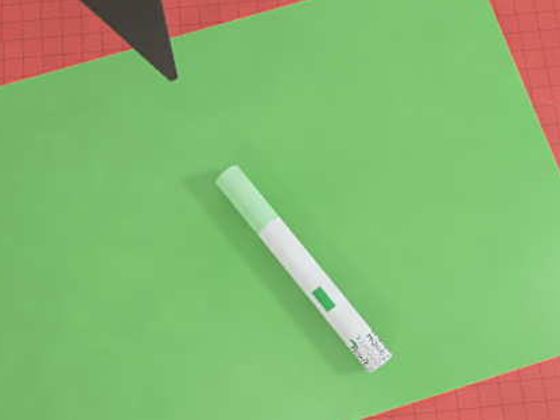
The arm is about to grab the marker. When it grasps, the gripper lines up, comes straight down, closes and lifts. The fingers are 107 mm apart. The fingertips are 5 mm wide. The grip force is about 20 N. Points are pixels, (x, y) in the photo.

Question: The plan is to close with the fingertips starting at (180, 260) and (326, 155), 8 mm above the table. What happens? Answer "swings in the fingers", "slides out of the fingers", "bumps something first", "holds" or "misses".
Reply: holds
